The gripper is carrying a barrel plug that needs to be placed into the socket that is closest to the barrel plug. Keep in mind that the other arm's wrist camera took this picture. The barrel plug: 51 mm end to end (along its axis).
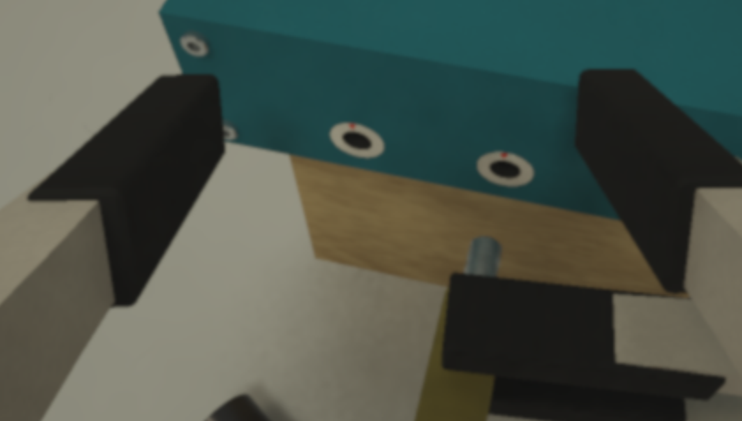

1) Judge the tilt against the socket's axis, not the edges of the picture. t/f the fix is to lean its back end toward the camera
false
